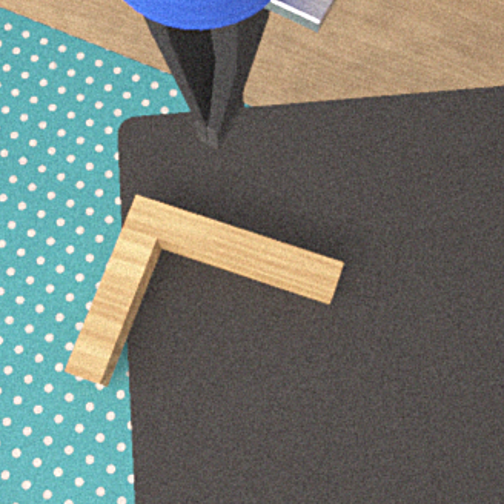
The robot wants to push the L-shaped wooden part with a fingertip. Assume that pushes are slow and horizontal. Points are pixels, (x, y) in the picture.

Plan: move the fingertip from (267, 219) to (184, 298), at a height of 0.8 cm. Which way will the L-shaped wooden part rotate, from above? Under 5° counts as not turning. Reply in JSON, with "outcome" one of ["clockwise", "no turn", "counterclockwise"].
{"outcome": "clockwise"}
